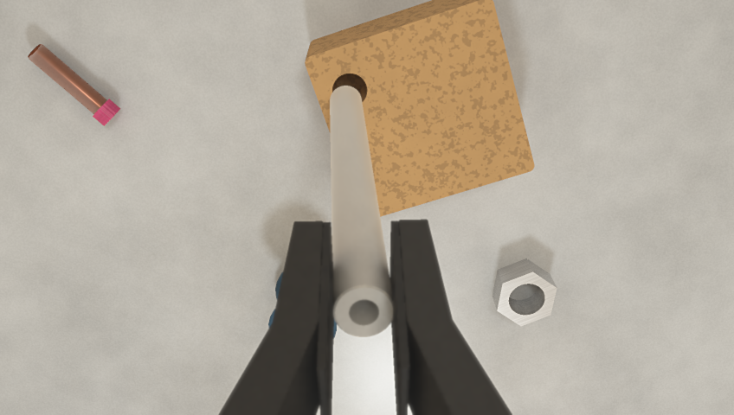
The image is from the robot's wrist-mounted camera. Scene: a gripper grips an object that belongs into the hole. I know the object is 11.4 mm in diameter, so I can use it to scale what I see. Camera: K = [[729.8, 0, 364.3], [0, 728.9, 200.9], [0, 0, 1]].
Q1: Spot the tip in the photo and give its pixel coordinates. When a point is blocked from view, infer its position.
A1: [345, 101]
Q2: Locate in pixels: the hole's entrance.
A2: [349, 90]
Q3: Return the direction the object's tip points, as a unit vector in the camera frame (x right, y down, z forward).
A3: [-0.05, -0.41, 0.91]
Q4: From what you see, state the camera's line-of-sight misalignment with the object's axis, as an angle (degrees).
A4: 16
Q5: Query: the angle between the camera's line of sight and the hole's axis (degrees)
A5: 15
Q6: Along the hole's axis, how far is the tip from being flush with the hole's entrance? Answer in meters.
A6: Unclear from nearly end-on: probably 0.0000 to 0.0260 m. A side view would help.
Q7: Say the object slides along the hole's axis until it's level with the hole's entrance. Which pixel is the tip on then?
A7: [346, 86]
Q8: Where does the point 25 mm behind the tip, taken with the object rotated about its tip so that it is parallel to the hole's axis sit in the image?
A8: [344, 122]
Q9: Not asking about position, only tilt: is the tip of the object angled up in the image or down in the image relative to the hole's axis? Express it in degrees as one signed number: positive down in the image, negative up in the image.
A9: -1
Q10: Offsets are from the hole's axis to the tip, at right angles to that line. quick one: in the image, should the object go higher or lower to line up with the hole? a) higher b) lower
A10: b
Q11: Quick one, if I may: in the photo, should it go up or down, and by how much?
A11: Down, 1.8 mm
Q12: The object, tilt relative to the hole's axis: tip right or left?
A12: Left
